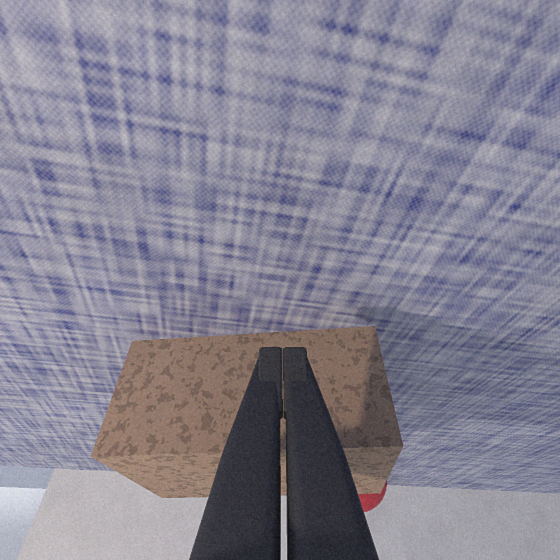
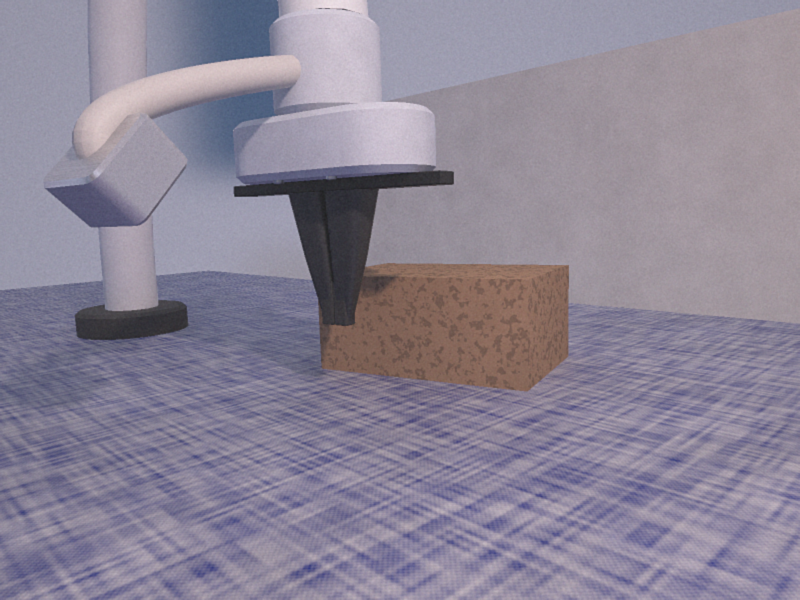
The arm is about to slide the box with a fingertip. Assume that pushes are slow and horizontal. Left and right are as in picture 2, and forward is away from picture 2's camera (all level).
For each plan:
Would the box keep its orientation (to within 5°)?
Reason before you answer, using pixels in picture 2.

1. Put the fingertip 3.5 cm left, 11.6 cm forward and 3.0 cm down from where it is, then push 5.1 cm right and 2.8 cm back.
Center of mass: [445, 316]
Path: [306, 338] to [376, 344]
The line of the push goes through the center of mass.
That leaves almost no lever to turn it.
Answer: Yes
